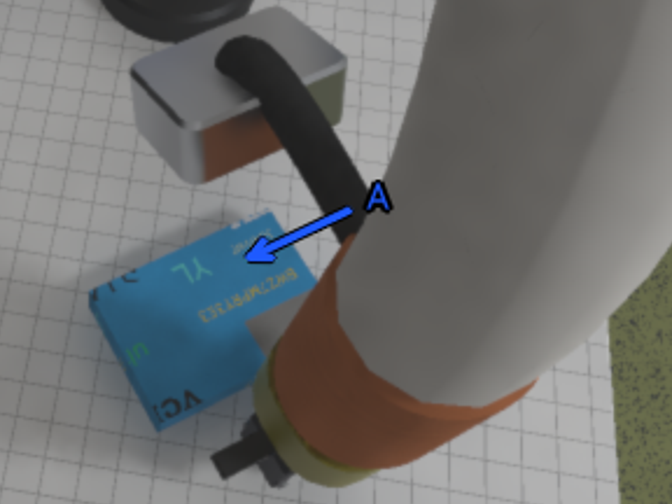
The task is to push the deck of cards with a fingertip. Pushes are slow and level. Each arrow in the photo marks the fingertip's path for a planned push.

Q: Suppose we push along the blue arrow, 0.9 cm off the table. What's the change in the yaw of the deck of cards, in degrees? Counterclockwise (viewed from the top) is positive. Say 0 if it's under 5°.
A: 6
